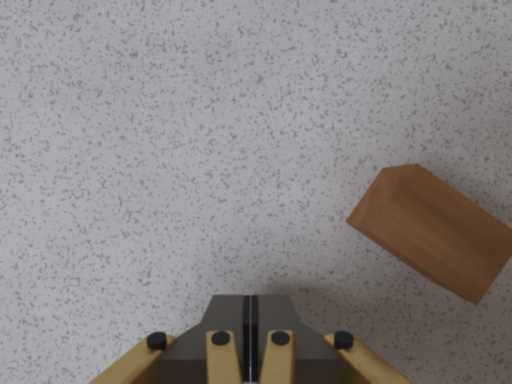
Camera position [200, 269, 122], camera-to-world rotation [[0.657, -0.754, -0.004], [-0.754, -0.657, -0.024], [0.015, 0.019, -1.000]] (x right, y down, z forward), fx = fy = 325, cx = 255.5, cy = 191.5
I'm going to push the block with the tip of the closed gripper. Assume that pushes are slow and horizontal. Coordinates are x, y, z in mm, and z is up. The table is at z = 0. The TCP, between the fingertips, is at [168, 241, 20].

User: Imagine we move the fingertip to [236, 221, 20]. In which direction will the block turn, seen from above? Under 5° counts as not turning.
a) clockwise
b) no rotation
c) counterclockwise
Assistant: a

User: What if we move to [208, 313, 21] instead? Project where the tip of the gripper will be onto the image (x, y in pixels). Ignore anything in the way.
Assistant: [160, 74]

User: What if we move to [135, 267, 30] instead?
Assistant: [104, 362]
